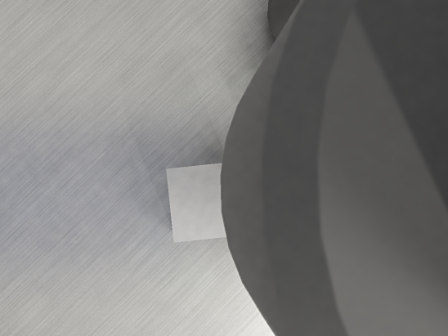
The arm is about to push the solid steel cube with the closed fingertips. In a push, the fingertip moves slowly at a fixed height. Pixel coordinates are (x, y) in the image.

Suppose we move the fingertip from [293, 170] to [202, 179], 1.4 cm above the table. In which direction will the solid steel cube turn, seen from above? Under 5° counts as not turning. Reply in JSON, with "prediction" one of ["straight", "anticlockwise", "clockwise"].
{"prediction": "anticlockwise"}
